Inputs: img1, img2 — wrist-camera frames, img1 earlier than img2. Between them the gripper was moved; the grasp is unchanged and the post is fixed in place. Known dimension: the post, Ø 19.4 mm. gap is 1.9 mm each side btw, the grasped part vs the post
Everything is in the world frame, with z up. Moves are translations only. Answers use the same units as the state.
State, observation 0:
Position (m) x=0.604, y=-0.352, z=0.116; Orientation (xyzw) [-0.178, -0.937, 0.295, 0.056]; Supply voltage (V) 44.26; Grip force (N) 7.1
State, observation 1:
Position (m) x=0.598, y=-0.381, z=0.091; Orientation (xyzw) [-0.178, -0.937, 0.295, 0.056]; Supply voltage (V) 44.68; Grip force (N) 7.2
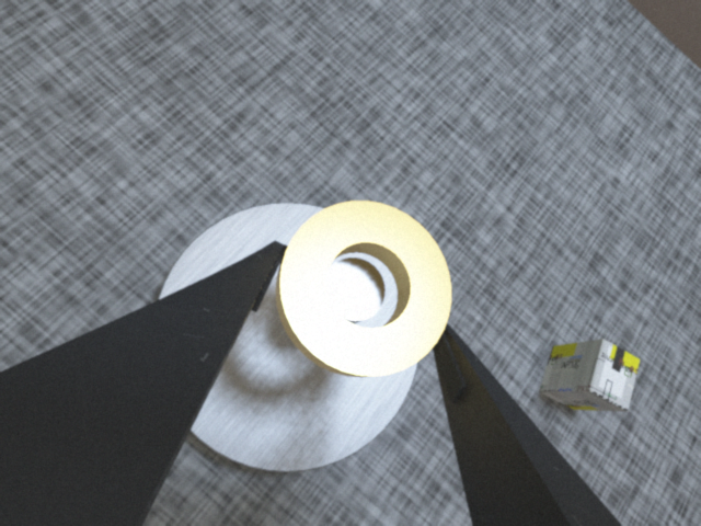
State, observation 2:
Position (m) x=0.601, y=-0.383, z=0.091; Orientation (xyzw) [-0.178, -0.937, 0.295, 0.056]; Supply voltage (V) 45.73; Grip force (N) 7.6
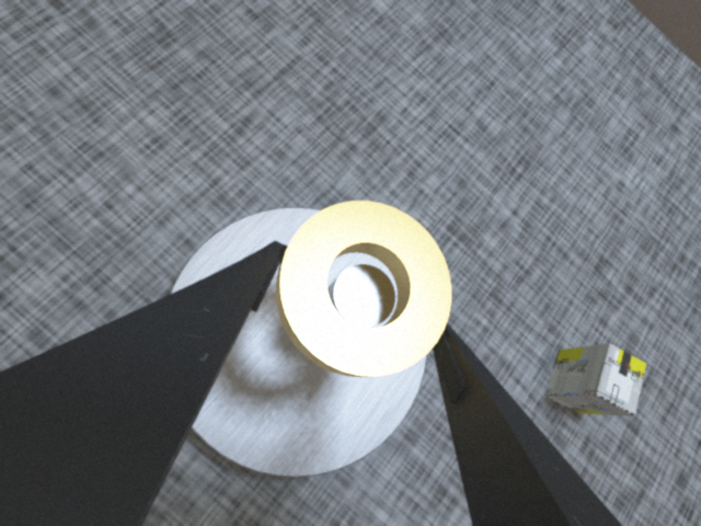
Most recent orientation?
[-0.178, -0.937, 0.295, 0.056]
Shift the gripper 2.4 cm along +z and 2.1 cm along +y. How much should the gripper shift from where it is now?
x=0.000, y=0.021, z=0.024
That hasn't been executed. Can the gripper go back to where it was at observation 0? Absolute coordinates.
x=0.604, y=-0.352, z=0.116
